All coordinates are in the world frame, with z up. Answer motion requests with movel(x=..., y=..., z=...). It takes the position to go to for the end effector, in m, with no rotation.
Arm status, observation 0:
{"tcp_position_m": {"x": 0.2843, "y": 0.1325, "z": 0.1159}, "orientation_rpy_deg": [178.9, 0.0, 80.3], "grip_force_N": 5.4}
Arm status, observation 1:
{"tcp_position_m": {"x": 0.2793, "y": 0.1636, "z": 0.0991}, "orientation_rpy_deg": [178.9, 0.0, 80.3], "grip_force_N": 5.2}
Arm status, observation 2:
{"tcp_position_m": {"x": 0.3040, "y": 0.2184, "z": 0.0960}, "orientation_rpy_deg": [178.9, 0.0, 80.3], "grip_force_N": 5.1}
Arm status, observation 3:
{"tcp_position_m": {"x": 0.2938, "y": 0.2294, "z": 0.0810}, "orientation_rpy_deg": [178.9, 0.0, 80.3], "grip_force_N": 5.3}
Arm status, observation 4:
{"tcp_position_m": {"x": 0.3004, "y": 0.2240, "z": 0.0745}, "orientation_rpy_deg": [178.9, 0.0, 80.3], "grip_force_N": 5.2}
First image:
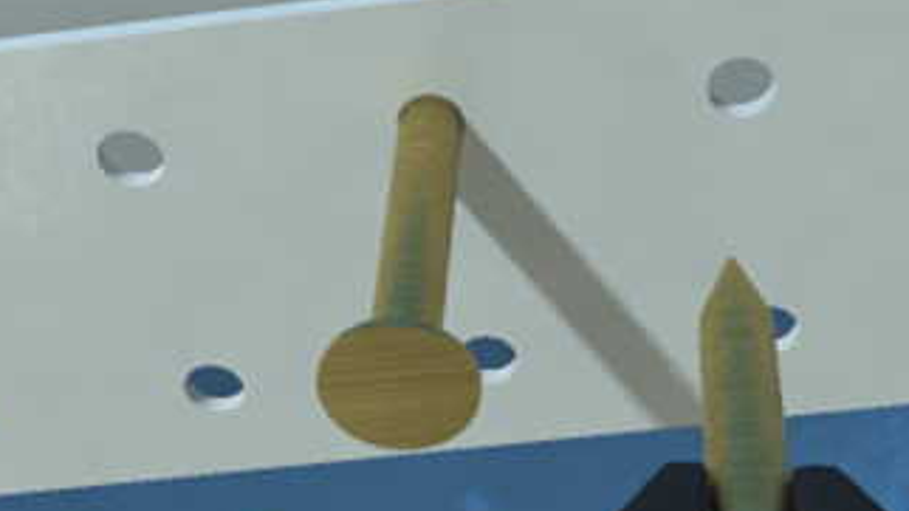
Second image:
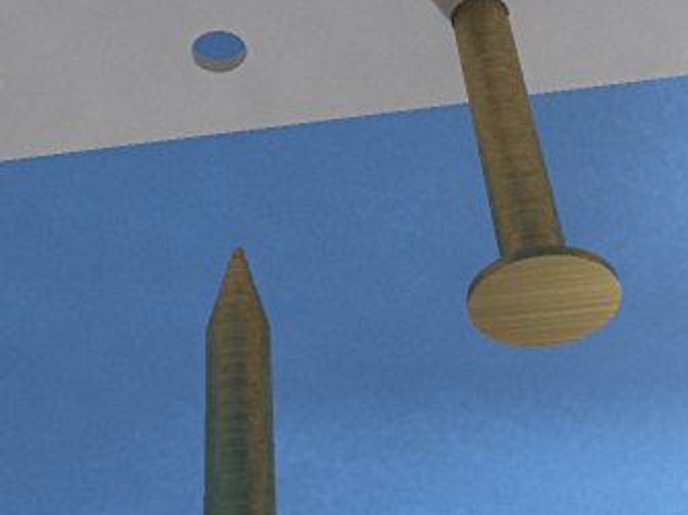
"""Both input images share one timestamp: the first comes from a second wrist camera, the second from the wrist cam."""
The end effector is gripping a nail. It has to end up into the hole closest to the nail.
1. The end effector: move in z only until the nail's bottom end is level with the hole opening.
movel(x=0.3004, y=0.2240, z=0.0485)
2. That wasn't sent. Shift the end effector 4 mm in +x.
movel(x=0.3044, y=0.2240, z=0.0745)
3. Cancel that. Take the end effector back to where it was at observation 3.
movel(x=0.2938, y=0.2294, z=0.0810)
